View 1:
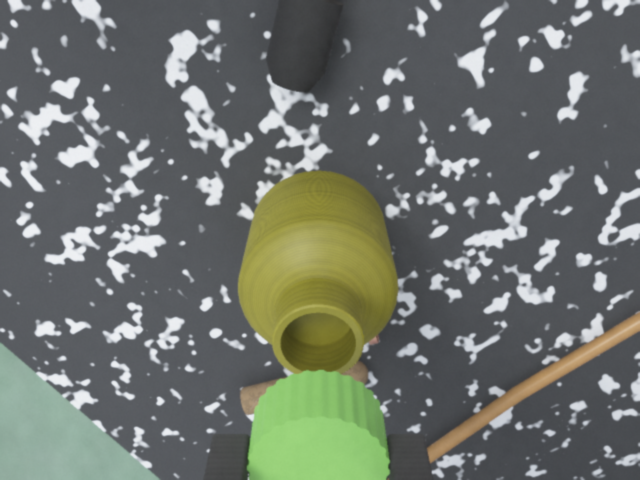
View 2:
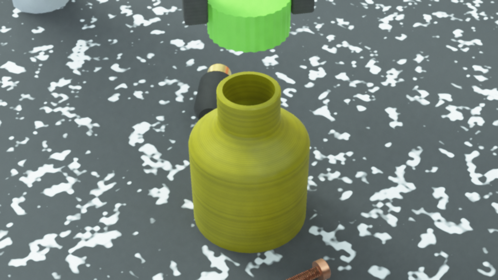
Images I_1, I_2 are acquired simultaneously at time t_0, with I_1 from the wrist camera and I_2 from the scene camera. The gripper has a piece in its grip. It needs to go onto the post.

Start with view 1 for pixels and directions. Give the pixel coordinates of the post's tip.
[318, 344]
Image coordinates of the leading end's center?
[318, 421]
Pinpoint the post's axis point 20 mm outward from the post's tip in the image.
[318, 389]
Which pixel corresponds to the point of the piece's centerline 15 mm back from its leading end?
[318, 467]
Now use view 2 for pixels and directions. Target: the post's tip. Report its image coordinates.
[248, 89]
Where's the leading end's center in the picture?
[248, 29]
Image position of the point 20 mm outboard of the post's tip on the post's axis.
[248, 50]
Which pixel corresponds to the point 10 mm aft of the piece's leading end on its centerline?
[248, 7]
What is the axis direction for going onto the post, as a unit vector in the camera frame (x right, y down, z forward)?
[0.01, 0.76, 0.65]
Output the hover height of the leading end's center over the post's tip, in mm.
30.7 mm
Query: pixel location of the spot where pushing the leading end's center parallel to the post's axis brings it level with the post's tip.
[249, 90]
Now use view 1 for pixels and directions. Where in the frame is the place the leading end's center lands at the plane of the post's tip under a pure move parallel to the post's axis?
[318, 347]
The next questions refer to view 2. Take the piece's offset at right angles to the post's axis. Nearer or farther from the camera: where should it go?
farther
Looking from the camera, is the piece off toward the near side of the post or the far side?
Near side
